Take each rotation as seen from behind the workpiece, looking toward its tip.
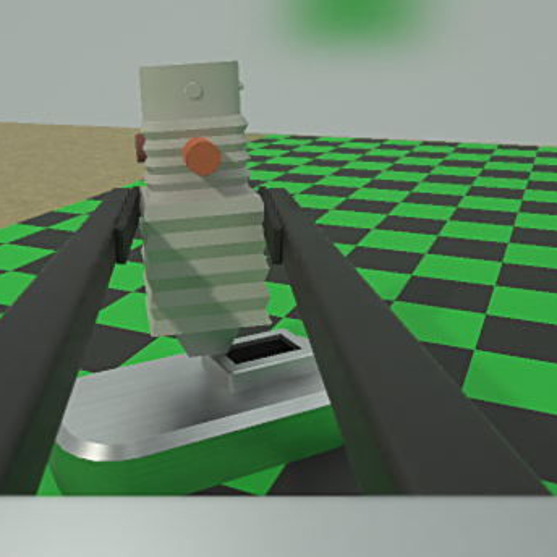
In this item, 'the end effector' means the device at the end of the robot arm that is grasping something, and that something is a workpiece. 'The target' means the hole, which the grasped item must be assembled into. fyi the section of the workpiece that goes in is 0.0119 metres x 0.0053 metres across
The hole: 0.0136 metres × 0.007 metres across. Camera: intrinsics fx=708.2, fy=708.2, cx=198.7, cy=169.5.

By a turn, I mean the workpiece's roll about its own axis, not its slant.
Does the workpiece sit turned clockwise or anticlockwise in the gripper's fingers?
Anticlockwise
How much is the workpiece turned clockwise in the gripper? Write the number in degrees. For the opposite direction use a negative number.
-7
